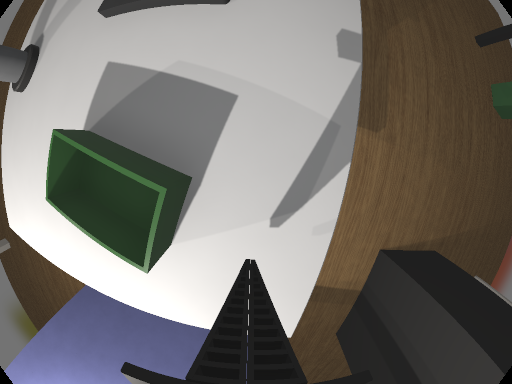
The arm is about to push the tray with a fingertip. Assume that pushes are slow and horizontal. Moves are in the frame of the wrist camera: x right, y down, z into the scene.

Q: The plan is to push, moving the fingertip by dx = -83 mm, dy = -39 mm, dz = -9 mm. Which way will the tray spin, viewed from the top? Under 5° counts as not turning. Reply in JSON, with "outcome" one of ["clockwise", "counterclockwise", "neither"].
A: {"outcome": "neither"}

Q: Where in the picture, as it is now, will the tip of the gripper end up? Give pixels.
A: [146, 214]
